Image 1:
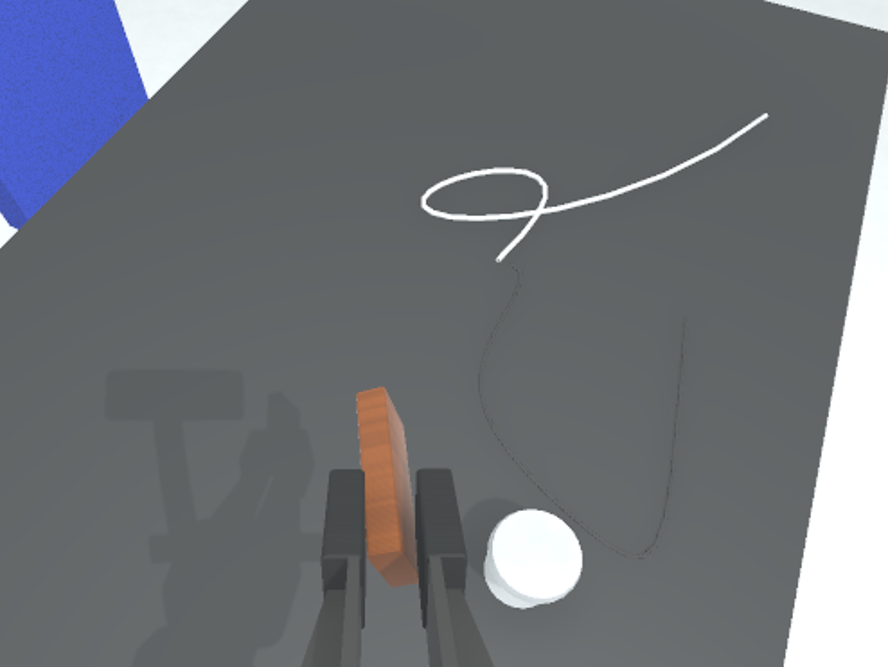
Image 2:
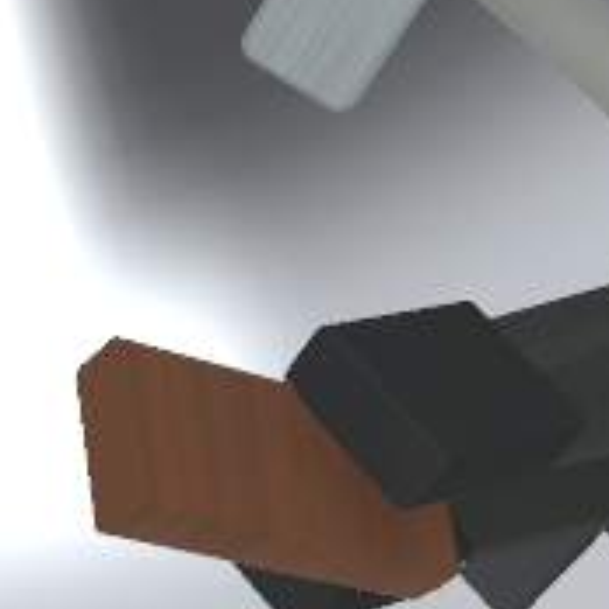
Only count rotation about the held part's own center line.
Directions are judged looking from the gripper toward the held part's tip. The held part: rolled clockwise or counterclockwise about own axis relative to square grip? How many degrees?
17° counterclockwise
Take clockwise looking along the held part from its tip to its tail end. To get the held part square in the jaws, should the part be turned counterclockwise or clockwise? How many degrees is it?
17° counterclockwise
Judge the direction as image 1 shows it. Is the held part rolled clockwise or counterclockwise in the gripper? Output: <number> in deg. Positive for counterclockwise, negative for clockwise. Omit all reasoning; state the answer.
17
